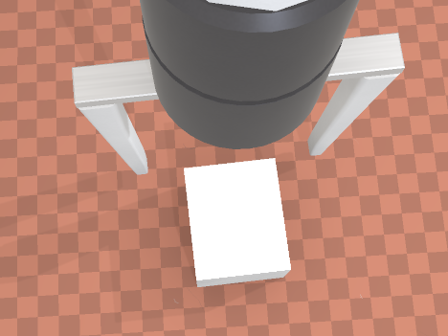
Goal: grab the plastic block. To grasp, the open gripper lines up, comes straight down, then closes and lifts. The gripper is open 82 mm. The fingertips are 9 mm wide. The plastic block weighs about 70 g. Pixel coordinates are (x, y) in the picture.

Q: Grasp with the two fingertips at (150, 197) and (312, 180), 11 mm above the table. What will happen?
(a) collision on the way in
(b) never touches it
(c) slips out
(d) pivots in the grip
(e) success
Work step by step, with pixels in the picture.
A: Way in: clear.
The fingers overlap it by 23 mm from their tips.
Width at the pads: 42 mm
Once gripped, the pads press on it head-on.
Weight: about 70 g
Center of mass: (235, 224), 19 mm horizontally from the middle of where it's gripped
The pads can hold that.
Answer: e
